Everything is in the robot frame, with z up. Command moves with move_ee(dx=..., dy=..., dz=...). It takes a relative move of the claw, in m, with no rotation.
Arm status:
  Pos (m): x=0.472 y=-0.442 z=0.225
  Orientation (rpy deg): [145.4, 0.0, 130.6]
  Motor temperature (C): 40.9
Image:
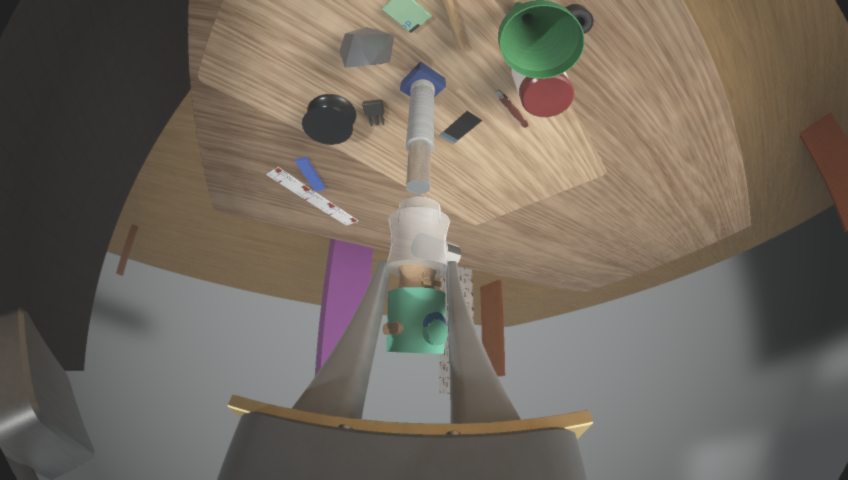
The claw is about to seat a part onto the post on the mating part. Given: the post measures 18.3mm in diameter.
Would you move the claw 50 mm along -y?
move_ee(dx=0.000, dy=-0.050, dz=0.000)
